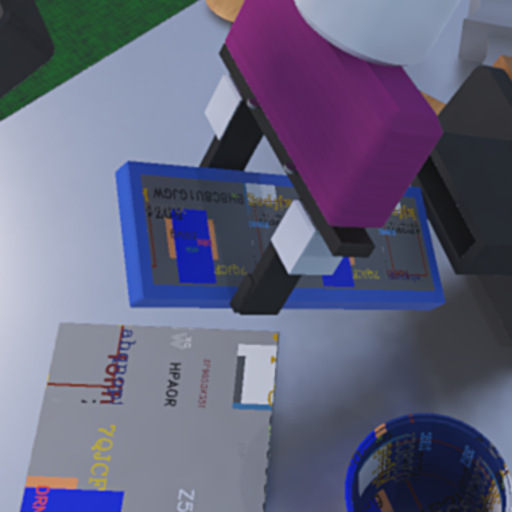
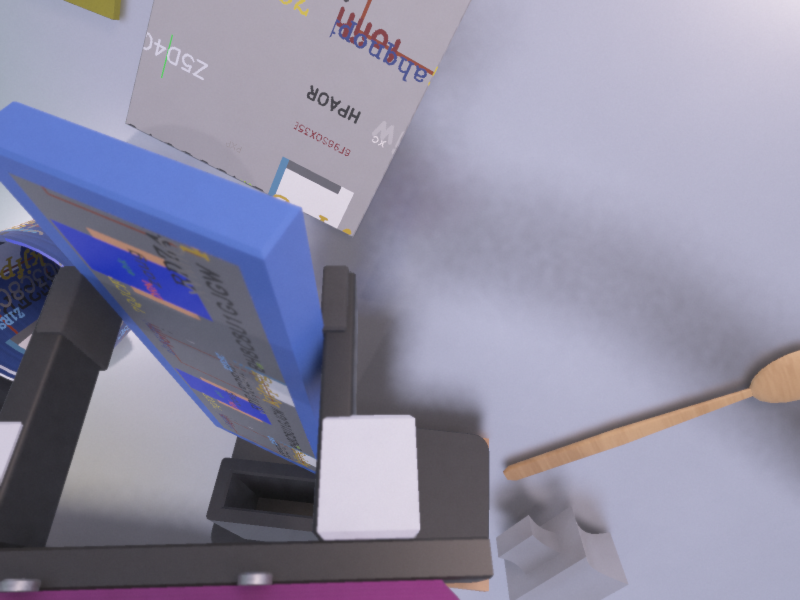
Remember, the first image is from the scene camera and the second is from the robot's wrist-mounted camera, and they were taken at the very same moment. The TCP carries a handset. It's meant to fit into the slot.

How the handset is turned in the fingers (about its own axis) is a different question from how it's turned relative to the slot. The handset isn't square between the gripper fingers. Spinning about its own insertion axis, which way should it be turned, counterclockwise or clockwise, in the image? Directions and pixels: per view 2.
counterclockwise
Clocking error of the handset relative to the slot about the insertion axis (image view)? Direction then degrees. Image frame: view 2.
CW 18 deg
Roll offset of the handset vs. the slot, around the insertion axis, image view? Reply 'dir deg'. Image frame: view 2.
cw 18
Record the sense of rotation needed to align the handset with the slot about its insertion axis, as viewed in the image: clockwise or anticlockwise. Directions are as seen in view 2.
anticlockwise
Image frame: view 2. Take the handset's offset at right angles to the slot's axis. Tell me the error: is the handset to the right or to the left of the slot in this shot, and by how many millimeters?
To the left, 8.9 millimeters
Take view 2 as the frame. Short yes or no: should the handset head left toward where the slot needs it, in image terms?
No
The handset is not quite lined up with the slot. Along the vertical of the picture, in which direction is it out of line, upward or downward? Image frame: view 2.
Upward
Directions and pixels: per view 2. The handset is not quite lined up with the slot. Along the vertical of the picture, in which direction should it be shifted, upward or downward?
Downward
